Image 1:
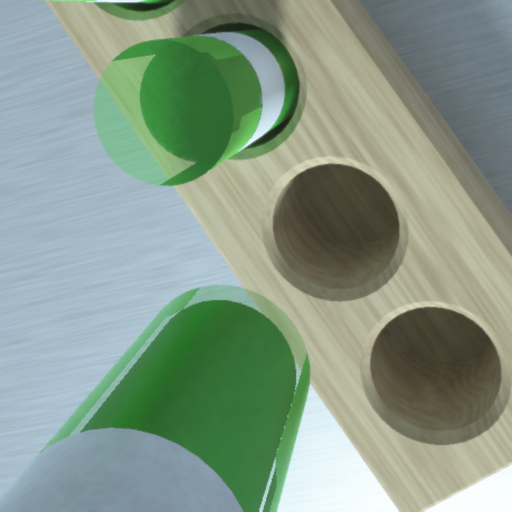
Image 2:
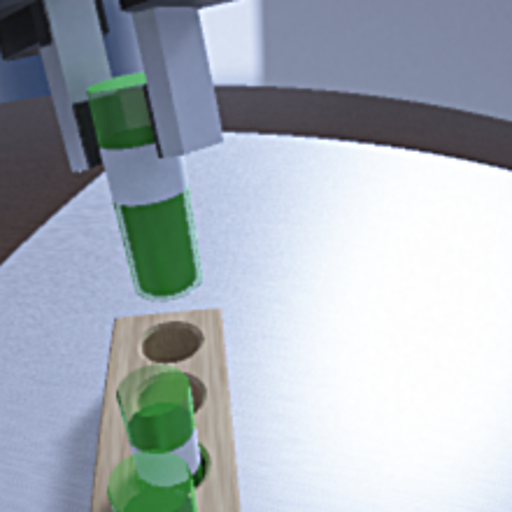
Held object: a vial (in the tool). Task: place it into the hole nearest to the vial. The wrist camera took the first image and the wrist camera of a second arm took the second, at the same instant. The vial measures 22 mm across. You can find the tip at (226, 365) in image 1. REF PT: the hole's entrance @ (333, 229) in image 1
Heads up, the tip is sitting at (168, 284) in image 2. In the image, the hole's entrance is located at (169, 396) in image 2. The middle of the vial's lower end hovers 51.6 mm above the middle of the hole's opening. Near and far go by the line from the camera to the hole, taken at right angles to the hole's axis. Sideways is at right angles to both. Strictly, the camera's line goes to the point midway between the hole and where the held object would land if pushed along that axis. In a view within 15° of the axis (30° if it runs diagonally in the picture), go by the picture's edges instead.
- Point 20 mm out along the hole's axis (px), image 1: (315, 264)
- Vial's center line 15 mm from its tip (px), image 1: (191, 431)
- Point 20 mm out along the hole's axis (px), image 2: (162, 357)
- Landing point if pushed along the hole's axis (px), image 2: (185, 398)
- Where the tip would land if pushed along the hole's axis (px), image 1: (304, 239)
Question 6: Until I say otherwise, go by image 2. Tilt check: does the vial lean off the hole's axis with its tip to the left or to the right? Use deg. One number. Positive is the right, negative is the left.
3
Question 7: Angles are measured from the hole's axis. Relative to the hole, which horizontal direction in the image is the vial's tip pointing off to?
Right
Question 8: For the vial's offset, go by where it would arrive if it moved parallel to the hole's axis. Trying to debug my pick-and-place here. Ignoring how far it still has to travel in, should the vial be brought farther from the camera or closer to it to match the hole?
Farther
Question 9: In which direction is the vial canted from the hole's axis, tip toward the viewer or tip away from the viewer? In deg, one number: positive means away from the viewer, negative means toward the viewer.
-1
